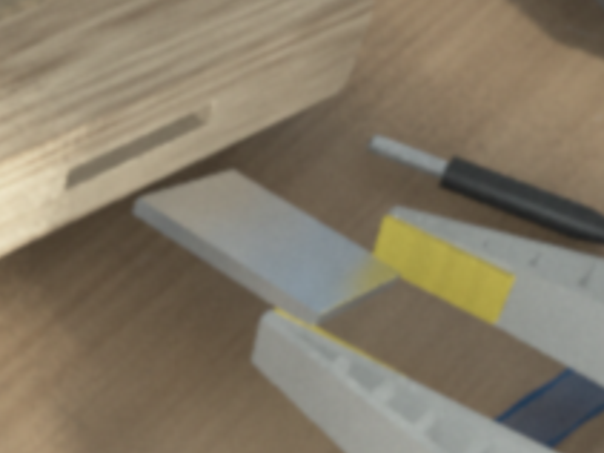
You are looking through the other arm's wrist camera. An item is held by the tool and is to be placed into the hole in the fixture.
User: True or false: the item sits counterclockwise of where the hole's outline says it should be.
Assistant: False.
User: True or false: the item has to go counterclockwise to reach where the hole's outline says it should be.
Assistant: True.
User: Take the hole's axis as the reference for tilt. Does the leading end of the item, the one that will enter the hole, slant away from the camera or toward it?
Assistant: toward
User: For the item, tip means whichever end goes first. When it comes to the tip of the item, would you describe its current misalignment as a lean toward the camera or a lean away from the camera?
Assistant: Toward
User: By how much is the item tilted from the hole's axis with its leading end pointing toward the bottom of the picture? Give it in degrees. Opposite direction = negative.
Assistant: 7.2
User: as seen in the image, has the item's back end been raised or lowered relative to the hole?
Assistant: it's been raised.
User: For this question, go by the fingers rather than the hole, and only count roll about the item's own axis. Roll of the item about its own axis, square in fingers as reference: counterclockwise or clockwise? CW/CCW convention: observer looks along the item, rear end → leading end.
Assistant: Clockwise
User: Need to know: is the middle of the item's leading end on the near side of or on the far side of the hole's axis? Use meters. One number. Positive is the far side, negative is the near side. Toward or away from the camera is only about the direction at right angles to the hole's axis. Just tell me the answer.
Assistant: 0.0044
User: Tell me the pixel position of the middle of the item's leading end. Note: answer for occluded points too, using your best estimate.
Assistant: x=183, y=189
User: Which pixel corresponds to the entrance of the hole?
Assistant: x=140, y=147
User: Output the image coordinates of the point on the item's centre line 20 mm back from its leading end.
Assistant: x=263, y=239
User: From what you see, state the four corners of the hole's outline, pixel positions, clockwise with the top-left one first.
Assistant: x=68, y=171, x=213, y=103, x=208, y=125, x=65, y=193
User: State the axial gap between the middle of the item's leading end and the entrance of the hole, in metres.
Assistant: 0.0118 m
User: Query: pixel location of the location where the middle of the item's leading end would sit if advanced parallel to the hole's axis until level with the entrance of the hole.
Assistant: x=146, y=157
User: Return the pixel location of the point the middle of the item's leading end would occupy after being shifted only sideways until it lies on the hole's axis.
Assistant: x=178, y=179
